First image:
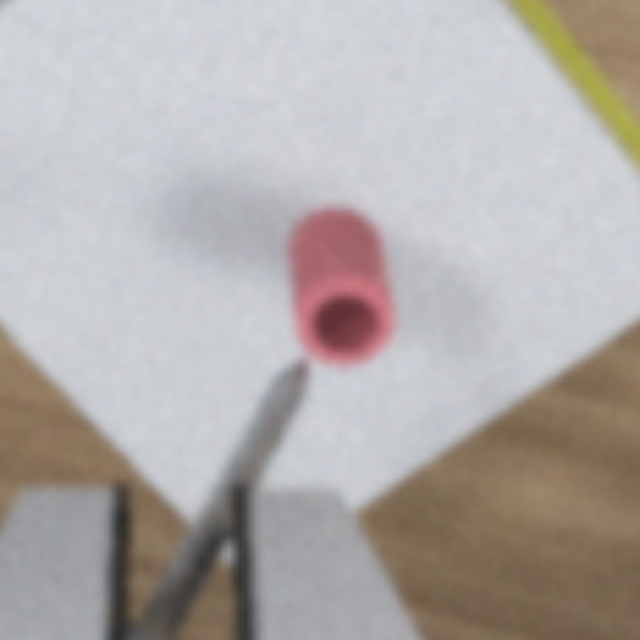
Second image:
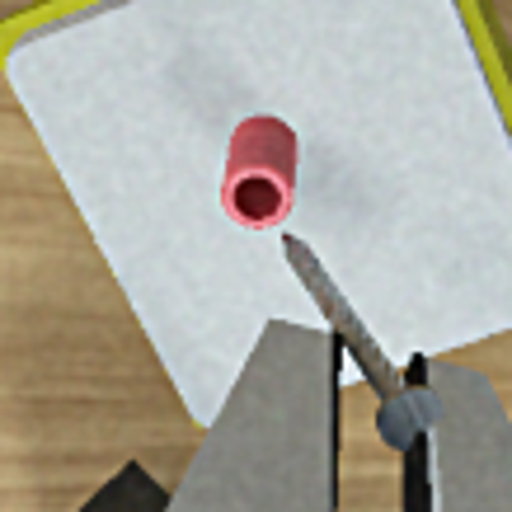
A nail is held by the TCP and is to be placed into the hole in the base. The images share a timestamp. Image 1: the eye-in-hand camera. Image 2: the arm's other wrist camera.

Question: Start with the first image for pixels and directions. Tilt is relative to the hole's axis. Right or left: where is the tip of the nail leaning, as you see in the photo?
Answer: right
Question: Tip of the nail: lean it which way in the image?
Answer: Left
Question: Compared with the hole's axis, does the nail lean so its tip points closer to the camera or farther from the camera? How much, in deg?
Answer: closer, 3°
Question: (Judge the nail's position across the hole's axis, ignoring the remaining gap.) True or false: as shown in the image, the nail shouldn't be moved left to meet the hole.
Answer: True
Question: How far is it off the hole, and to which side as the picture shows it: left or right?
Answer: 3.6 mm to the left
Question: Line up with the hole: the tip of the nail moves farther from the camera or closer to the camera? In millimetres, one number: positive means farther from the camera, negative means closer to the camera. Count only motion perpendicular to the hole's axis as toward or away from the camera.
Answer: +0.7
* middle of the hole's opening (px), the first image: (345, 324)
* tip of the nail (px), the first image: (305, 358)
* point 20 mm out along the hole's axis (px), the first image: (362, 443)
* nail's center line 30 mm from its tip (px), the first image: (185, 579)
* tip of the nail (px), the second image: (284, 233)
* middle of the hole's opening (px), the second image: (256, 198)
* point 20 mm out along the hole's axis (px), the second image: (245, 282)
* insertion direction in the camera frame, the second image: [0.00, -0.45, 0.89]
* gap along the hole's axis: 6.5 mm
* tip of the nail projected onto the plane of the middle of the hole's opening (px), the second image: (286, 208)
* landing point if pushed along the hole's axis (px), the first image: (301, 321)
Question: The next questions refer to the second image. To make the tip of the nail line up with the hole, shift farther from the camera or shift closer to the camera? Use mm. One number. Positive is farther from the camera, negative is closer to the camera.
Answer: -0.8
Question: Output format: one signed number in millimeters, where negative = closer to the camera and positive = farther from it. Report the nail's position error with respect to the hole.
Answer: 0.8
